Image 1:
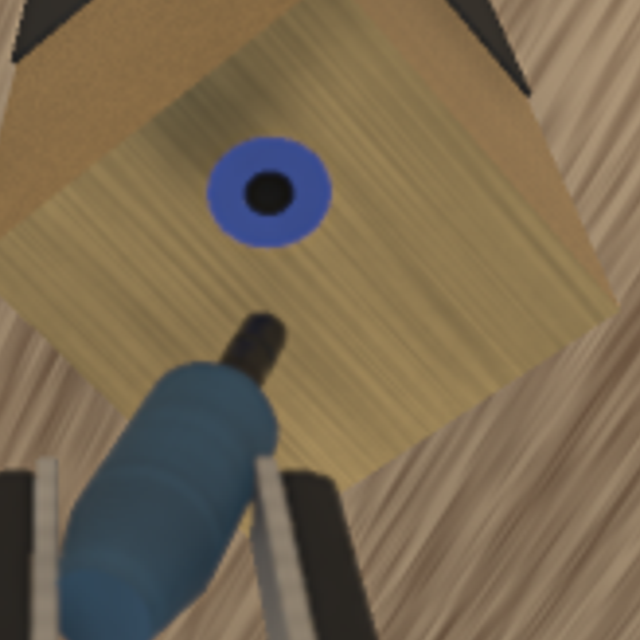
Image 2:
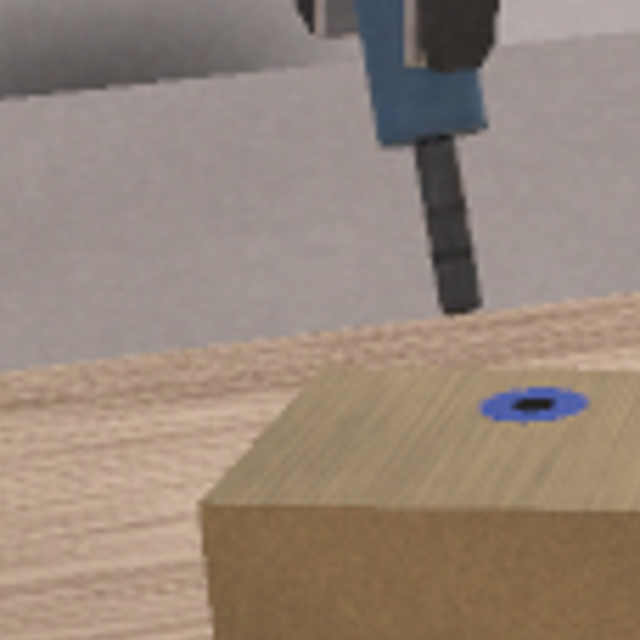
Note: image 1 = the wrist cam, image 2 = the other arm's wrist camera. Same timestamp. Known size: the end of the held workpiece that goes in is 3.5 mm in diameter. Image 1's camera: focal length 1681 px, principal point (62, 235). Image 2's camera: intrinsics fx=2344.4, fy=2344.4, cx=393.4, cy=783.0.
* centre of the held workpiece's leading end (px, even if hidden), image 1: (265, 330)
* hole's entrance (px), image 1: (269, 193)
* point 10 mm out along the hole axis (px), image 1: (275, 257)
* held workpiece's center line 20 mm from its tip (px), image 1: (184, 470)
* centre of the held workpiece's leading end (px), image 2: (462, 314)
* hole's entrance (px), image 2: (533, 405)
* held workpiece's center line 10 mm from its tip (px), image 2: (441, 188)
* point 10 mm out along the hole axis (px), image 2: (527, 287)
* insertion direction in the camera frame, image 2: [0.07, 0.89, 0.44]
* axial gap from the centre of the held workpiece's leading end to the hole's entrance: 0.91 cm
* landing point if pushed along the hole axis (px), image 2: (469, 422)
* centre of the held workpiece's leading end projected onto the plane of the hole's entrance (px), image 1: (260, 268)
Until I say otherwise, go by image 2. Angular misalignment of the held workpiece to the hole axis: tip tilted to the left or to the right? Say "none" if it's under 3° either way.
right
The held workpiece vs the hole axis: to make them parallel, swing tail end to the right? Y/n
yes
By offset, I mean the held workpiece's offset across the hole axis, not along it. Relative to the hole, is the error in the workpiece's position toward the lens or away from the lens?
Toward the lens
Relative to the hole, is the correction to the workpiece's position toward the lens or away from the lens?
Away from the lens
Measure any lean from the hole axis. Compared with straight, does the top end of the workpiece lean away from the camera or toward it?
away
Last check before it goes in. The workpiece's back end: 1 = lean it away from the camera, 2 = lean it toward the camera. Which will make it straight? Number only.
2
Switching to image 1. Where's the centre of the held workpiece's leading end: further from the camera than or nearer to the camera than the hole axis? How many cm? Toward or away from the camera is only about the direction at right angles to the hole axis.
0.63 cm further
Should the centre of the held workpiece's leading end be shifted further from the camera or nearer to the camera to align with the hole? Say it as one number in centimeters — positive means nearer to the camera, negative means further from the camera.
0.63
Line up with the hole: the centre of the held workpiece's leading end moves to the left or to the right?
right
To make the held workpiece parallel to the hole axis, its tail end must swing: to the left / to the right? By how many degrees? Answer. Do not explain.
16.1° right
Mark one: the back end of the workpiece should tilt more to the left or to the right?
right
